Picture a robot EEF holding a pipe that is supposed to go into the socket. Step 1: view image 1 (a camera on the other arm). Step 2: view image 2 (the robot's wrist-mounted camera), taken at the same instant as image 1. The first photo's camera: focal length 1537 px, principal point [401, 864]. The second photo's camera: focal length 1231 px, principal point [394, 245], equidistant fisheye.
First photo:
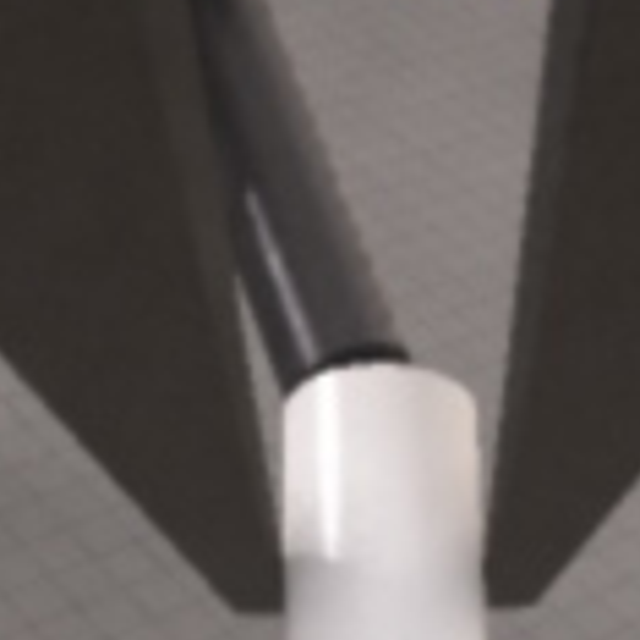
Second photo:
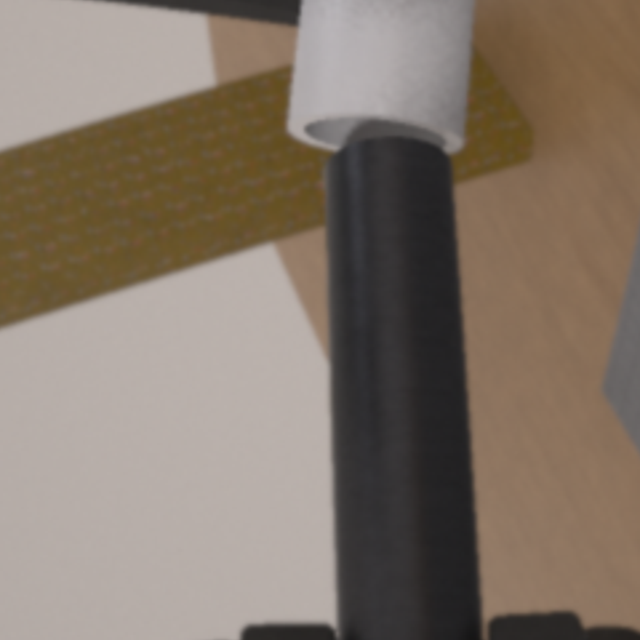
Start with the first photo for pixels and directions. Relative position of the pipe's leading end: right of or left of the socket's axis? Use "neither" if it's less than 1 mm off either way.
left
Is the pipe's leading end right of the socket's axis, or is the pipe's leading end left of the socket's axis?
left
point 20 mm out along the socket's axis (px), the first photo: [374, 199]
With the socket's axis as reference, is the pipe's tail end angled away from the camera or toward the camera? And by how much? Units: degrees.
1.0° away
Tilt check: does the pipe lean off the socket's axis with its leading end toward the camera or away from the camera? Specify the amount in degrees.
1.0° toward
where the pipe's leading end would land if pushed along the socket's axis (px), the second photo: [391, 132]
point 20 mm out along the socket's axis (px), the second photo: [353, 361]
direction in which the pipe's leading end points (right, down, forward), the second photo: [-0.04, -0.91, 0.42]
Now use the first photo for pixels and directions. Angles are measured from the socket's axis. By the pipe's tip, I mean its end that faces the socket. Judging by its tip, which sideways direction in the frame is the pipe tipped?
Right
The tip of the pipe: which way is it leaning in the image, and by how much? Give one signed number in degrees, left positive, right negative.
-17.9°
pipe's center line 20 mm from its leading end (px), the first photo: [273, 185]
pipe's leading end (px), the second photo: [388, 168]
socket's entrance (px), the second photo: [375, 136]
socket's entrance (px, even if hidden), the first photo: [379, 417]
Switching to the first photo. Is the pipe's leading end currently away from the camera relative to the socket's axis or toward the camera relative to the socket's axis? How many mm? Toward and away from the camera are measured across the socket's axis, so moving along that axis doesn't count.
0.6 mm away
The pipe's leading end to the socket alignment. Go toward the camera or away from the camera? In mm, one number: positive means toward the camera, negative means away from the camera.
0.6
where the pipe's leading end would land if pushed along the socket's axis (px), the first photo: [350, 421]
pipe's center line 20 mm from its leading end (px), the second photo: [398, 388]
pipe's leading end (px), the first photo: [349, 386]
